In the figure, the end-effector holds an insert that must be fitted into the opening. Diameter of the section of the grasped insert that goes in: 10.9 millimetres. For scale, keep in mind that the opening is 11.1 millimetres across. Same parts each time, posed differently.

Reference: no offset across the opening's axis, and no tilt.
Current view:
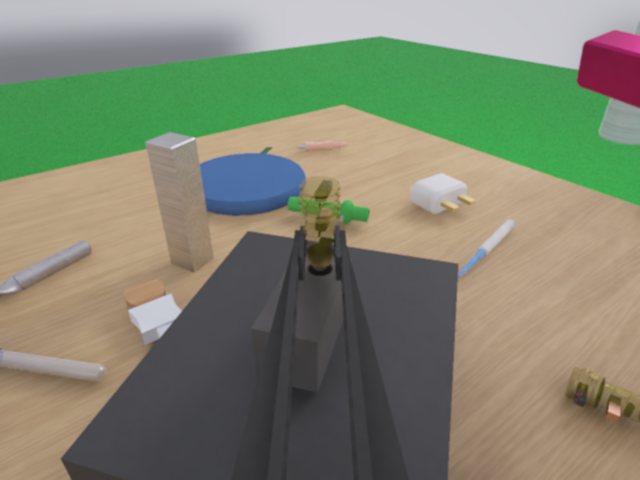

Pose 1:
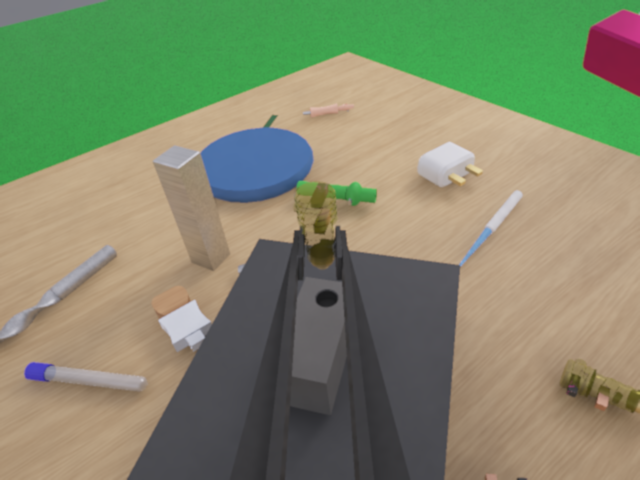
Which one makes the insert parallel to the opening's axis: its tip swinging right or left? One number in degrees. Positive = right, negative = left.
0
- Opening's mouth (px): [326, 298]

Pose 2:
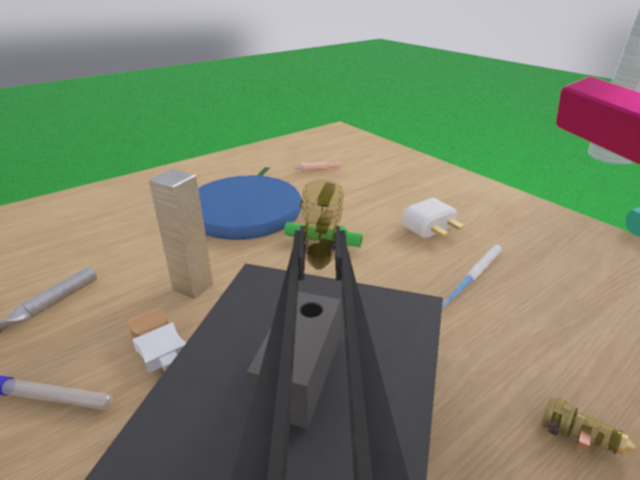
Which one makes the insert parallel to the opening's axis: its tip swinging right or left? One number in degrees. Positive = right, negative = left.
3
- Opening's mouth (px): [311, 309]

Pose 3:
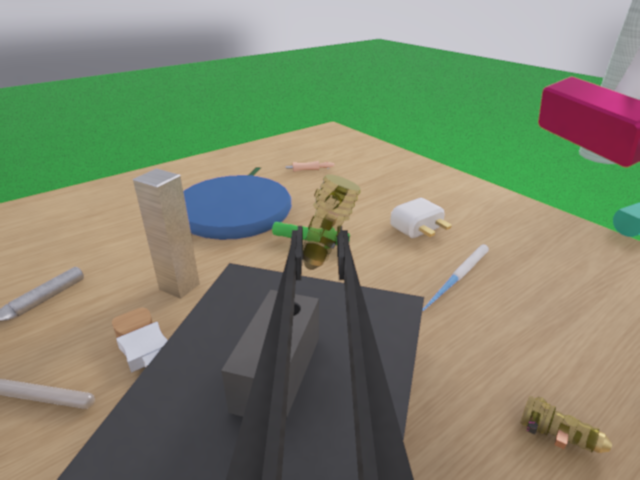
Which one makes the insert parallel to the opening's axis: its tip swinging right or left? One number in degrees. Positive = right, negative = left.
20
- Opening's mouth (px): [289, 308]

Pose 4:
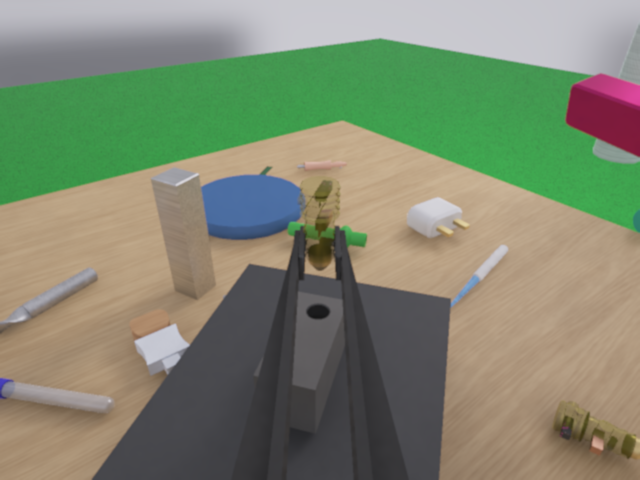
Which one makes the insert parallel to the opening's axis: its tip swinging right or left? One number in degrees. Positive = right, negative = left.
0
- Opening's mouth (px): [318, 311]

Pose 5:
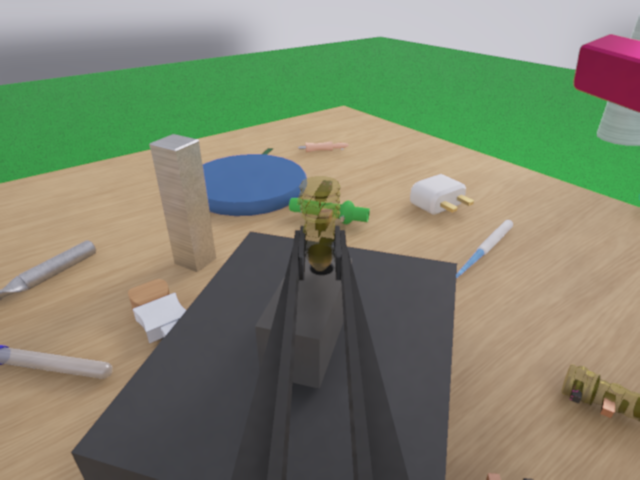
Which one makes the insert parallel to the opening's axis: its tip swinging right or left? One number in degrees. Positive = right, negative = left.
0
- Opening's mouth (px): [321, 267]

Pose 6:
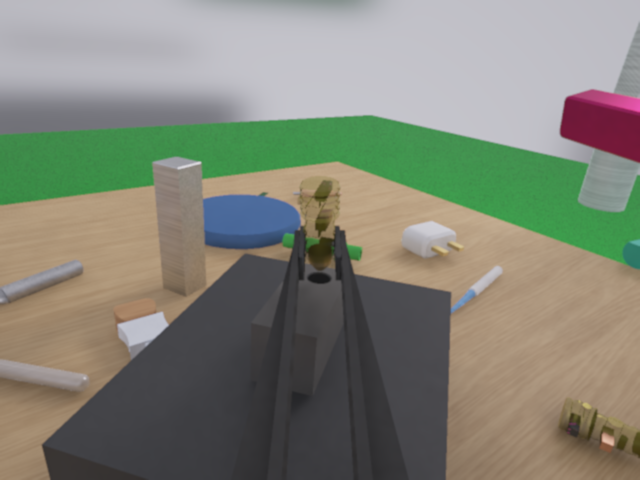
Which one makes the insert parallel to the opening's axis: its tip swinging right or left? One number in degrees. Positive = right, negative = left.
-3
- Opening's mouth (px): [319, 277]

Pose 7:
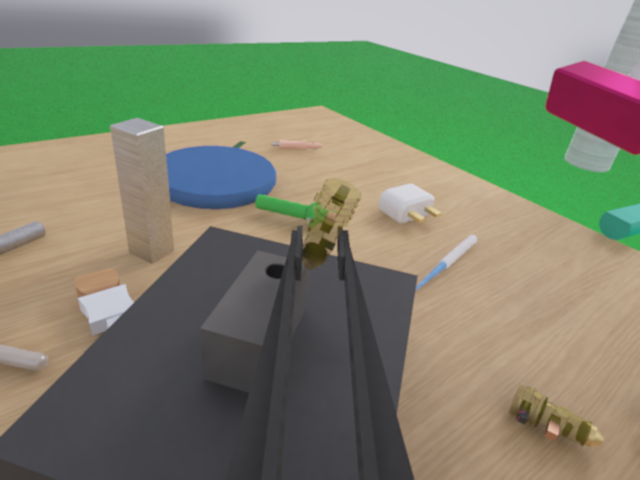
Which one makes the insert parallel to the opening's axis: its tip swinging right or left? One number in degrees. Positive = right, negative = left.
15
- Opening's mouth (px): [277, 270]
